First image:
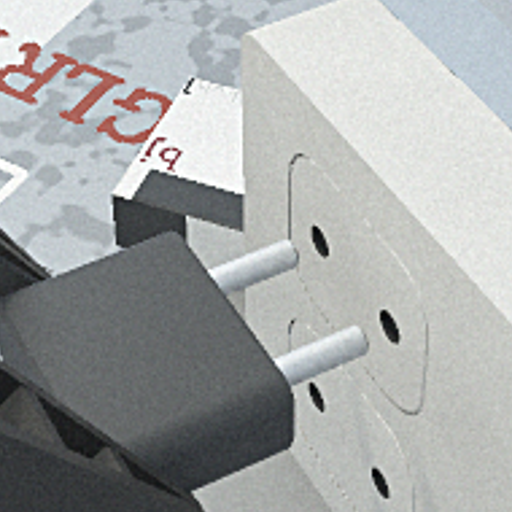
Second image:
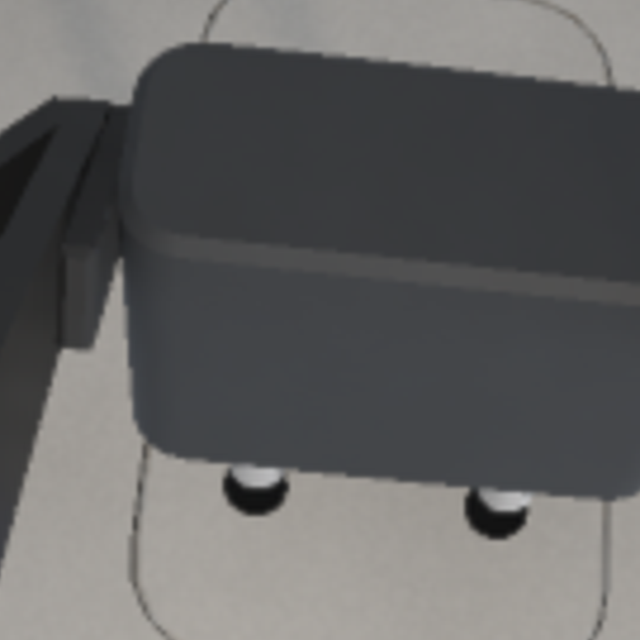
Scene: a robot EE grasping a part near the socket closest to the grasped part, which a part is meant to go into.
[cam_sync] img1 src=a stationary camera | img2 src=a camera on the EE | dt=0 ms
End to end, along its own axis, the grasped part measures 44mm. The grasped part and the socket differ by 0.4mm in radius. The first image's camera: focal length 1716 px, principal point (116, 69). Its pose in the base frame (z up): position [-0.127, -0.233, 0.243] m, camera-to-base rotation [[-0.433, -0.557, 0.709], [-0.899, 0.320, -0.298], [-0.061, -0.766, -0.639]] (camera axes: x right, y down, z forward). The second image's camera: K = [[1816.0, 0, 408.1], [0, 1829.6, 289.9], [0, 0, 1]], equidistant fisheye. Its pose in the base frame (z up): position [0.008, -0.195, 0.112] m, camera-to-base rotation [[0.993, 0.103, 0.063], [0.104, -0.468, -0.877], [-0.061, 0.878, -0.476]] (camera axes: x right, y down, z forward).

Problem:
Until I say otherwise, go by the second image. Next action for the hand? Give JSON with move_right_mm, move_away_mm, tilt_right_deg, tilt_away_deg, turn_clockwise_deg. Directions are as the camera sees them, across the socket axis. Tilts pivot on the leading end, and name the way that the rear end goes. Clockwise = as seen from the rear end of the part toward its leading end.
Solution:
{"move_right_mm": 0.0, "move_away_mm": 0.0, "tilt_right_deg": 0, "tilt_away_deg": 0, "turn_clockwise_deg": 0}

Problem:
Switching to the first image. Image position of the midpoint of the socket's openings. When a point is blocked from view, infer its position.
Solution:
(353, 283)

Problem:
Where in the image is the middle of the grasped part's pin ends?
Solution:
(326, 294)

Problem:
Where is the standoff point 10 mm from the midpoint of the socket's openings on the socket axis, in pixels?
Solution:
(293, 308)

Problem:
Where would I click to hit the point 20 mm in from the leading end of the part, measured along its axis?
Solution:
(203, 345)

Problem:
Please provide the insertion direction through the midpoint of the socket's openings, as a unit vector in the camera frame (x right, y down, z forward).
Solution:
[0.90, -0.32, 0.30]

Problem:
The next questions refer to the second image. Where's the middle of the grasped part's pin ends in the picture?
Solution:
(381, 475)

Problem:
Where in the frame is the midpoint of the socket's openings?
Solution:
(376, 497)

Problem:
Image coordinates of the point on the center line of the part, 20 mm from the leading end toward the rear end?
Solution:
(408, 361)

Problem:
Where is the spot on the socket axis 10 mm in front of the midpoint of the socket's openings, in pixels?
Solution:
(388, 447)

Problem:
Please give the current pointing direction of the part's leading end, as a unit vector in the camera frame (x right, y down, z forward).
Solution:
[-0.10, 0.47, 0.88]

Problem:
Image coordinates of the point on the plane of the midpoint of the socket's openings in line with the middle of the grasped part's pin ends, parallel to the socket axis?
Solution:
(376, 497)

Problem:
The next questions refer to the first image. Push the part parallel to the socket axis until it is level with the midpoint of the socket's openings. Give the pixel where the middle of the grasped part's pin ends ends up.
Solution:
(353, 283)
